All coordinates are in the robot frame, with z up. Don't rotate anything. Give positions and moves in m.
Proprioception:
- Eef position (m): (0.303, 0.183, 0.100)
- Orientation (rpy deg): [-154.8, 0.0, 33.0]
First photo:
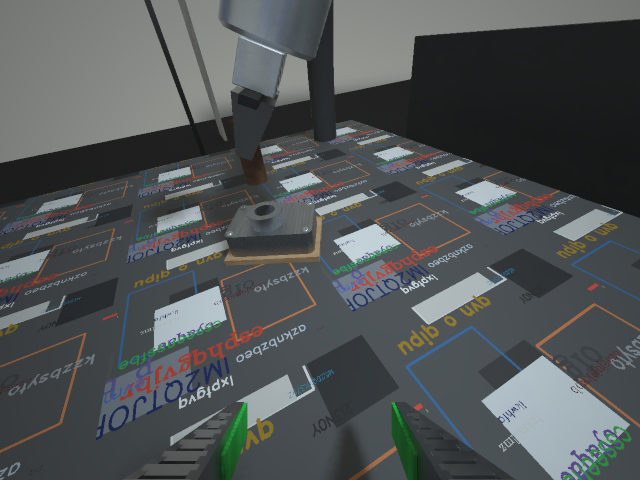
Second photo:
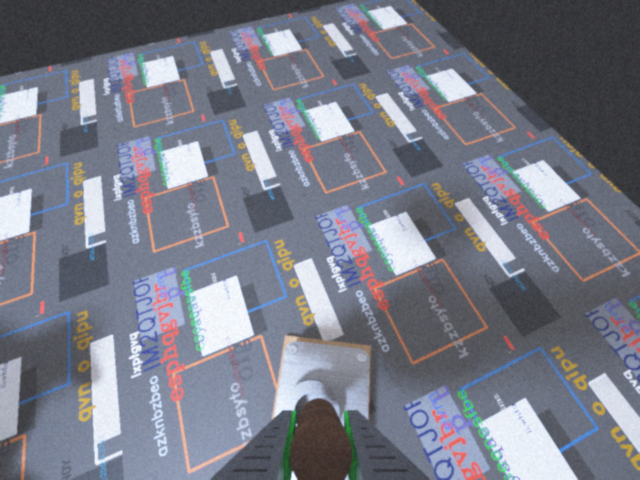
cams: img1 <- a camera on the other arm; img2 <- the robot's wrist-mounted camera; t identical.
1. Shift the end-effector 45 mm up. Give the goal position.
(0.303, 0.183, 0.145)
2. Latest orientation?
[-154.8, 0.0, 33.0]
